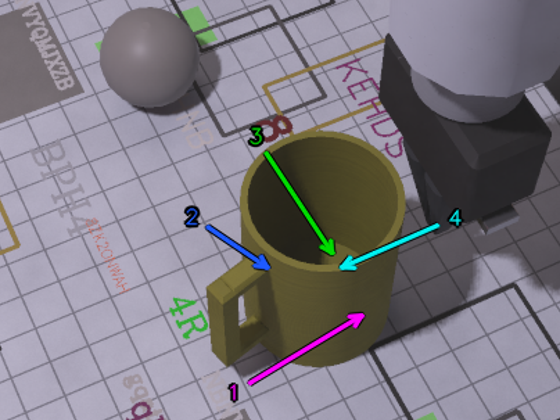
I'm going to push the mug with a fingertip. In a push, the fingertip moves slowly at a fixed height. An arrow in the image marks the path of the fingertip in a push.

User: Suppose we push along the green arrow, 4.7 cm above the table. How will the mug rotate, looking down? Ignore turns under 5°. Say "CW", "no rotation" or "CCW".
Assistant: CW
